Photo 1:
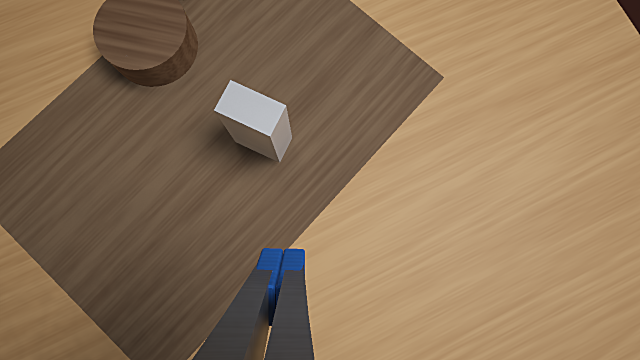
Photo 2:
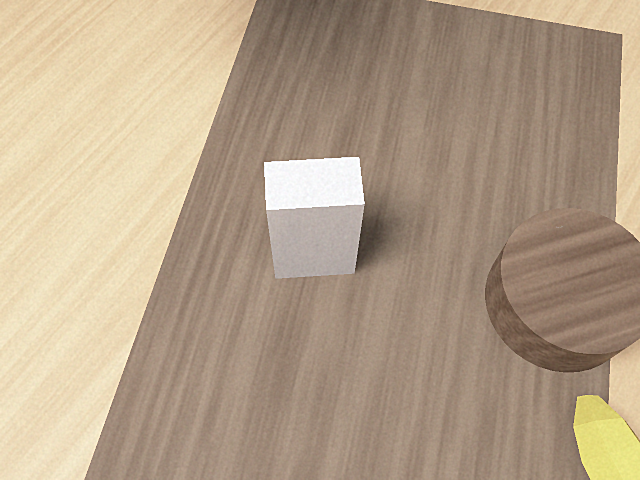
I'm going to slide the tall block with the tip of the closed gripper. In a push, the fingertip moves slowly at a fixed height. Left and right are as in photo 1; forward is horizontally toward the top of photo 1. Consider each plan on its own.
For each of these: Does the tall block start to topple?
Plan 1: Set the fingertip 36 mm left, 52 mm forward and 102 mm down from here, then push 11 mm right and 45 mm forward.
Yes.
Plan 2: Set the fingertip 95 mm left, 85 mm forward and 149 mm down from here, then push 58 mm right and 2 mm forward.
No.
